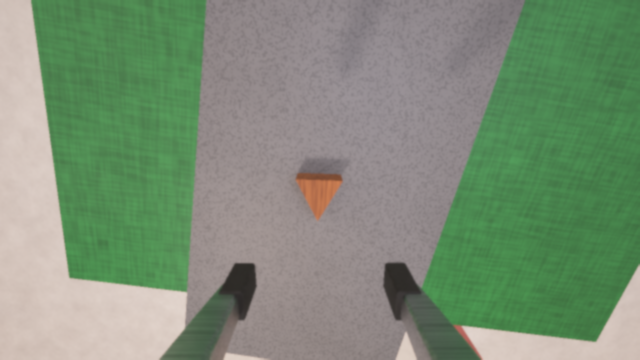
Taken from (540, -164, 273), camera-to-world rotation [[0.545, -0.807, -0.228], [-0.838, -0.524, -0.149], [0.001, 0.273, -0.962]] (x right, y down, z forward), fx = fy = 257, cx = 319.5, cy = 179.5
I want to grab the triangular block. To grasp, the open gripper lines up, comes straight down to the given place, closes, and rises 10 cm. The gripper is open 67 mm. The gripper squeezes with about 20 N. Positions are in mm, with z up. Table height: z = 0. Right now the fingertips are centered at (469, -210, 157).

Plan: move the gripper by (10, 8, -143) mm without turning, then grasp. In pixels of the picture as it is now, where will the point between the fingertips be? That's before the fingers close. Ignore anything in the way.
(318, 178)

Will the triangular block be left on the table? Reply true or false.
false

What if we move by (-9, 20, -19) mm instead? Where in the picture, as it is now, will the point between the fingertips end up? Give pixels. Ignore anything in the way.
(284, 249)

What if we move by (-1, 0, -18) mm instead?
(318, 257)

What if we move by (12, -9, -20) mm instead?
(343, 246)

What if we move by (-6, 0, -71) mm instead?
(315, 224)
